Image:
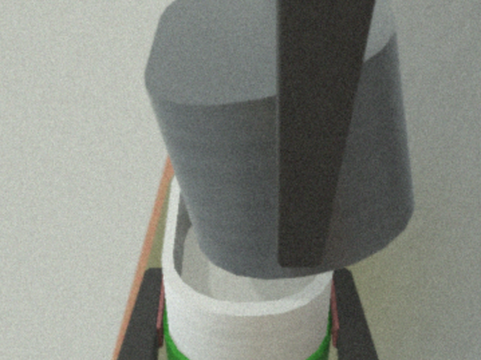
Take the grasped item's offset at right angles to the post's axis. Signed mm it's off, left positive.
-8.9 mm
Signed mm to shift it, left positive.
8.9 mm
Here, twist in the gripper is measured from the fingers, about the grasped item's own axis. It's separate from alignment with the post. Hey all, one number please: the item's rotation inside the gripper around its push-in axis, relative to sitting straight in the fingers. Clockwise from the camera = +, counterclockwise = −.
-2°
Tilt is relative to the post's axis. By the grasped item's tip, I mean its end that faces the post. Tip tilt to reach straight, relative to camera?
4° away from the camera.
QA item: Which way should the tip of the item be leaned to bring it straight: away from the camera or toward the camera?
The tip should be leaned 4° away from the camera.
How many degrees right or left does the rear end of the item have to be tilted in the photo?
13° right.
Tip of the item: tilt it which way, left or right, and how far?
13° to the left
